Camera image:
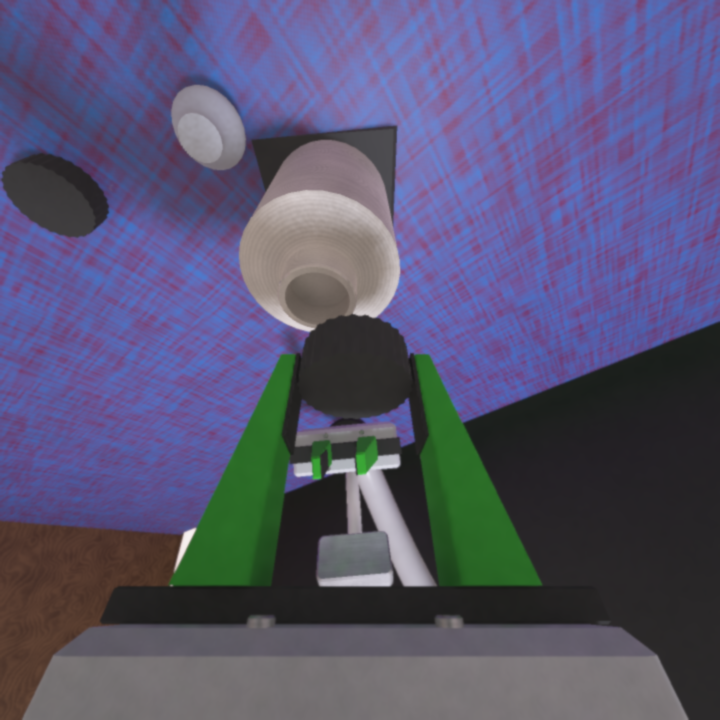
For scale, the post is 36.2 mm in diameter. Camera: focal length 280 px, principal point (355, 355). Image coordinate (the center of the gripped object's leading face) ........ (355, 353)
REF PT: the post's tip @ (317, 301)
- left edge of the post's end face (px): (279, 297)
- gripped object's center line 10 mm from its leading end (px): (355, 373)
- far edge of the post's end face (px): (317, 328)
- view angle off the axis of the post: 38 deg
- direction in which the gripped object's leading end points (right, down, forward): [0.00, -0.75, 0.66]
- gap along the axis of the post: 28.4 mm
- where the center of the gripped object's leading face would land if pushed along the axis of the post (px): (355, 308)
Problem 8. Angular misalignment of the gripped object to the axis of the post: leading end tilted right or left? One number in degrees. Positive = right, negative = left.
0
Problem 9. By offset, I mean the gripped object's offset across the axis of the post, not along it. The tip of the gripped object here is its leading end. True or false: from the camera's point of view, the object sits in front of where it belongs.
False
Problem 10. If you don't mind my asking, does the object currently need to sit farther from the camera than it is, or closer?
closer
